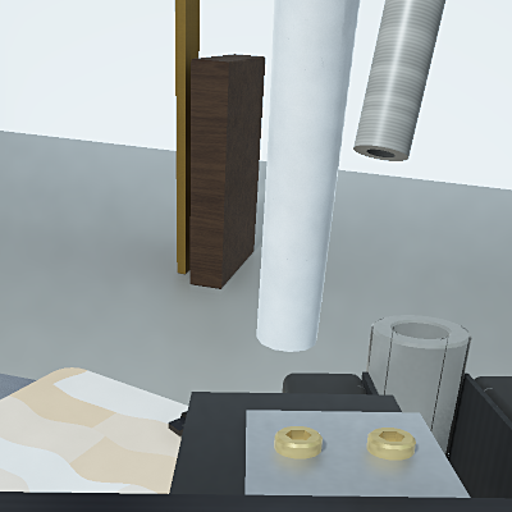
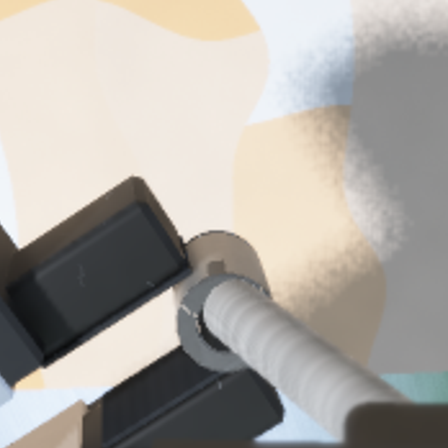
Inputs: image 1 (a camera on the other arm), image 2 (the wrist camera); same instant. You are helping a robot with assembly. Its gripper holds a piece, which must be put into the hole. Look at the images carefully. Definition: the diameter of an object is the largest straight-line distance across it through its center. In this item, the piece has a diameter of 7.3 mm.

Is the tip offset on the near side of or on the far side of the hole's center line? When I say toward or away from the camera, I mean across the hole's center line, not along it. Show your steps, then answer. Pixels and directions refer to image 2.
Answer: Image 2: tip at [232, 310], hole at [227, 324]
Image 1: tip at [380, 153], hole at [420, 329]
Let g be the gap along the axis, d the offset away from image 2's camera, and s the offset to the right in image 2
s ≈ 1.0 mm
In image 2 it looks -1.6 mm out along the axis: 0.3 g + 0.95 d - 0.01 s = -1.6
In image 1 it looks 21.6 mm out along the axis: 0.95 g - 0.02 d + 0.3 s = 21.6
Solving: g = 22.2 mm, d = -8.7 mm
Answer: Near side

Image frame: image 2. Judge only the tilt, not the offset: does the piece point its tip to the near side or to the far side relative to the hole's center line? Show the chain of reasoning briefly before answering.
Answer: Tip at [232, 310]
30 mm back along its center line: [342, 396]
If it were straight, that would be at [252, 399]
The difference has a component of 20.9 px to the far side
At about 9.65 px/mm, that's 20.9 / 9.65 = 2.2 mm
Its tail end leans asin(2.2 / 30) = 4° that way, so its tip points to the near side
Answer: Near side

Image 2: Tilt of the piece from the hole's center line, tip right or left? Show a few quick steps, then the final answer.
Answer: Tip at [232, 310]
30 mm back along its center line: [342, 396]
If it were straight, that would be at [252, 399]
The difference has a component of 89.2 px right
At about 10.33 px/mm, that's 89.2 / 10.33 = 8.6 mm
Its tail end leans asin(8.6 / 30) = 17° that way, so its tip points left
Answer: Left

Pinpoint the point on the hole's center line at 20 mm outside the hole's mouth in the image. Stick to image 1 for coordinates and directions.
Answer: [444, 176]

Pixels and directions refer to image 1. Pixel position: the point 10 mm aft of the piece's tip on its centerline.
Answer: [399, 69]

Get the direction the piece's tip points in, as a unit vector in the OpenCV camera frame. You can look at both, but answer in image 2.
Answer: [-0.40, -0.43, 0.81]

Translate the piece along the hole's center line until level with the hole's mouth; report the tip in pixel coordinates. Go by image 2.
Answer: [222, 262]

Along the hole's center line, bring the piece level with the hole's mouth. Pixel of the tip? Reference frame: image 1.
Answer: [362, 319]
